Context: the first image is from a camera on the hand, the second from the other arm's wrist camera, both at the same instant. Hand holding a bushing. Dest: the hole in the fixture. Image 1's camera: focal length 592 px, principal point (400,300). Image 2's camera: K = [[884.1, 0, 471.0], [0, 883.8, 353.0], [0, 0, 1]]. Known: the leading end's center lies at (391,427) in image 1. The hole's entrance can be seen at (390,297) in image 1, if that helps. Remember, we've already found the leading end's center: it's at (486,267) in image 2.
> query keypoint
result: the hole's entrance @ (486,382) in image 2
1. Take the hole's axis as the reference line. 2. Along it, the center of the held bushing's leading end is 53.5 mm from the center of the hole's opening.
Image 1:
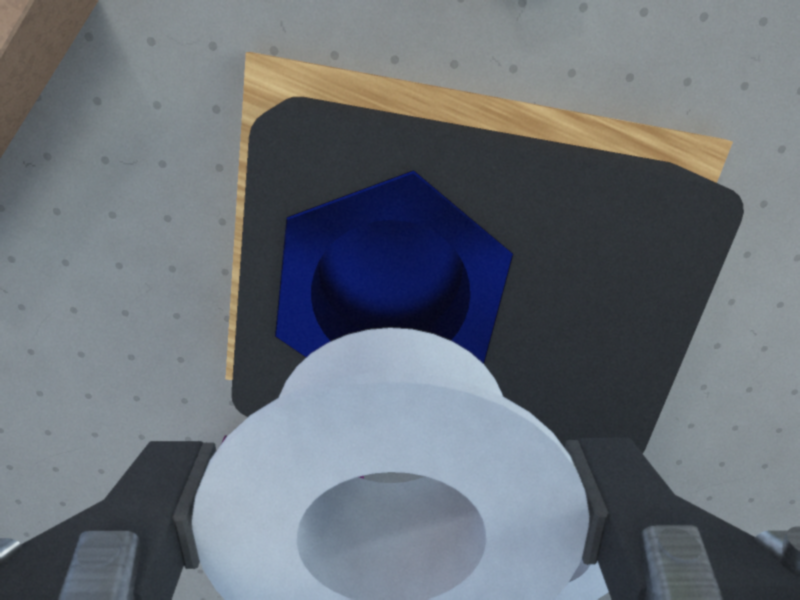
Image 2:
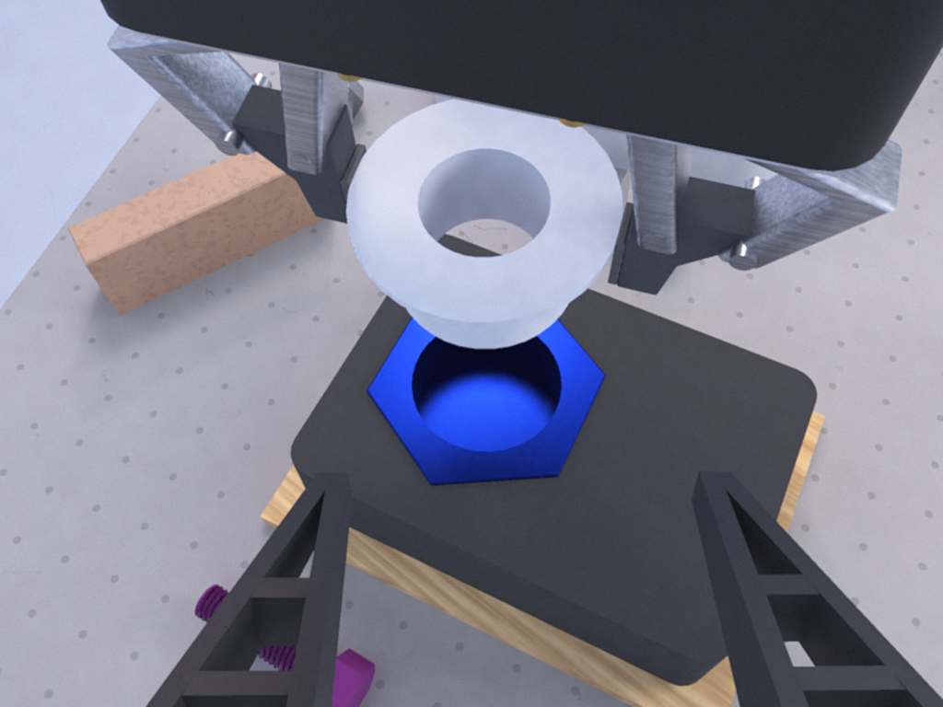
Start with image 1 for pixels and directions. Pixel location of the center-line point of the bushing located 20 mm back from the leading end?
(391,520)

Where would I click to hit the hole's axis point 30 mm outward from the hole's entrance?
(391,356)

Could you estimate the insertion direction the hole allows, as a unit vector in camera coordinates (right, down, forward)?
[-0.02, -0.41, 0.91]

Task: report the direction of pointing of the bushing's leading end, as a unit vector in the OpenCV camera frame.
[-0.02, -0.46, 0.89]

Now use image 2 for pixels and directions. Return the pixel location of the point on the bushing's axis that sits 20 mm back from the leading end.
(484,213)

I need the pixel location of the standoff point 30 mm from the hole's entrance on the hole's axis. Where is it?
(486,323)

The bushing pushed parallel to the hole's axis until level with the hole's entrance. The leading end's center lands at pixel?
(485,384)

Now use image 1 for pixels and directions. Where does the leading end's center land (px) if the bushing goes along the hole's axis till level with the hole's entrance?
(390,299)

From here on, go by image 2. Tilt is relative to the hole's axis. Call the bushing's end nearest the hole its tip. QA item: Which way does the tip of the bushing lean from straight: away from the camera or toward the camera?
The tip leans 3° away from the camera.

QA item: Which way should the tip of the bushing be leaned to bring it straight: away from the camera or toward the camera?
The tip should be leaned 3° toward the camera.

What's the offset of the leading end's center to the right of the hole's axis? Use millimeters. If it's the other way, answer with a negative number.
-0.2

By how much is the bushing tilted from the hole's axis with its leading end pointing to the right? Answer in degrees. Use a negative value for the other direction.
1

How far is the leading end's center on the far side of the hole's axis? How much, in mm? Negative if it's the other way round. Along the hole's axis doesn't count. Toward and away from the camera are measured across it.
-0.5

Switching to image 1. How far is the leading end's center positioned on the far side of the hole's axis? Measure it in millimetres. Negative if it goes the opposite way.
0.6

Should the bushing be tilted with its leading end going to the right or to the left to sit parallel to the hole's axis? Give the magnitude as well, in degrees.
0°
